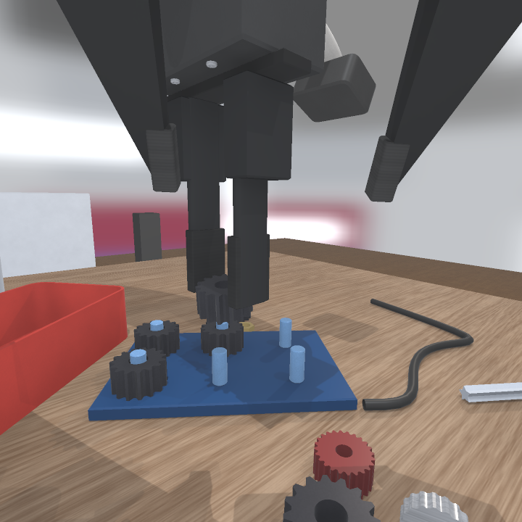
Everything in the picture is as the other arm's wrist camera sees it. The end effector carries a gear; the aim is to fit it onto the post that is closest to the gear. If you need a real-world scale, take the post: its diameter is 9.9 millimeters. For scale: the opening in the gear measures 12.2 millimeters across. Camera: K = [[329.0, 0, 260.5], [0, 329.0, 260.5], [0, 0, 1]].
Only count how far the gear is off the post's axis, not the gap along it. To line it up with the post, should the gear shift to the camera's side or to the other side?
the other side
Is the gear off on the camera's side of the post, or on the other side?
the camera's side
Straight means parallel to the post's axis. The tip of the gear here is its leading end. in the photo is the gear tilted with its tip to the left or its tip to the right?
right
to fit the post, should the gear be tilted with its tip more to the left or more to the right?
left
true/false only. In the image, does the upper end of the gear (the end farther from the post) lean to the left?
true
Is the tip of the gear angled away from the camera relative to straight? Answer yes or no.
yes
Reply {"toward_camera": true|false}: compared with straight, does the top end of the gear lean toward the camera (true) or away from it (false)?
{"toward_camera": true}
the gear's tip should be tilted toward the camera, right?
yes
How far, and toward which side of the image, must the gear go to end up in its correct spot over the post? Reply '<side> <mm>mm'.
left 4mm
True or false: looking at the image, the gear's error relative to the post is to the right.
True
